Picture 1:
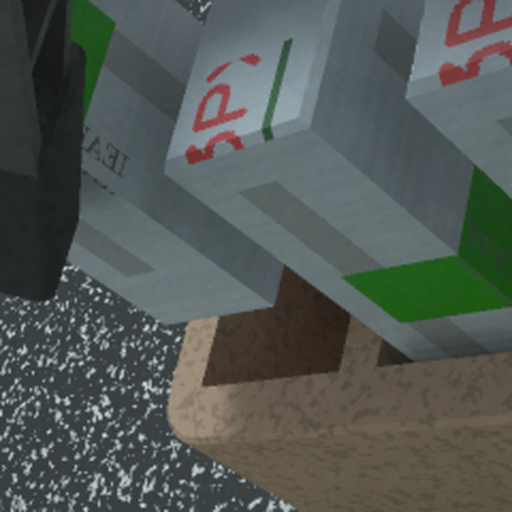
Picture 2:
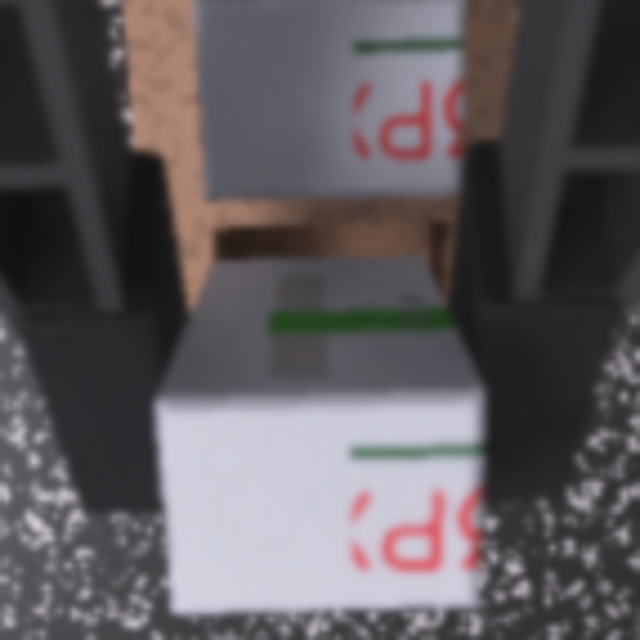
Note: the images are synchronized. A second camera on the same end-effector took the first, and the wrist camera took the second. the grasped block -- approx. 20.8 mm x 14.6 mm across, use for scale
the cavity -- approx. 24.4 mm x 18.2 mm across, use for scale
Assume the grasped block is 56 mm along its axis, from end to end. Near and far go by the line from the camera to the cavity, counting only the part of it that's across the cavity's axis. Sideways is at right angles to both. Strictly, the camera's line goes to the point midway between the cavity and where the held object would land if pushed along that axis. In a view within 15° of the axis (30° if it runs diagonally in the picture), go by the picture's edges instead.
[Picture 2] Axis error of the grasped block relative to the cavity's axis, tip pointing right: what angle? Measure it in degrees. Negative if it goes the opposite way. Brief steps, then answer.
Tip at (318, 332)
50 mm back along its center line: (322, 482)
If it were straight, that would be at (322, 482)
The difference has a component of 0.0 px right
At about 14.5 px/mm, that's 0.0 / 14.5 = 0.0 mm
Its rear end leans asin(0.0 / 50) = 0° that way
Answer: 0
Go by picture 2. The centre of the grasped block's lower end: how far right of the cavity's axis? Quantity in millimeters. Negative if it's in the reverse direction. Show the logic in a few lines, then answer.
Tip at (318, 332), cavity at (330, 313)
Gap along the axis ≈ 7.6 mm
Pushed straight in, it lands at (318, 317)
Its miss has a component of 12.3 px left
Scale that way ≈ 9.39 px/mm
Offset = 12.3 / 9.39 = 1.3 mm
Answer: -1.3
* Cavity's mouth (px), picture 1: (291, 274)
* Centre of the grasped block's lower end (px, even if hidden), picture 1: (244, 229)
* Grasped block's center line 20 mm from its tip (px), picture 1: (107, 125)
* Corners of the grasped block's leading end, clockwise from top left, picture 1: (218, 163), (315, 134), (274, 304), (175, 321)
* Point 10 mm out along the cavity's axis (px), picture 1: (229, 228)
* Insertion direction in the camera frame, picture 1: [0.73, 0.44, 0.52]
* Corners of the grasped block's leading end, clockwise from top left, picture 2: (219, 267), (414, 261), (414, 394), (226, 399)
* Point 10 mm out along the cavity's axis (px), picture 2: (332, 333)
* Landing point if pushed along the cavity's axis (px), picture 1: (291, 264)
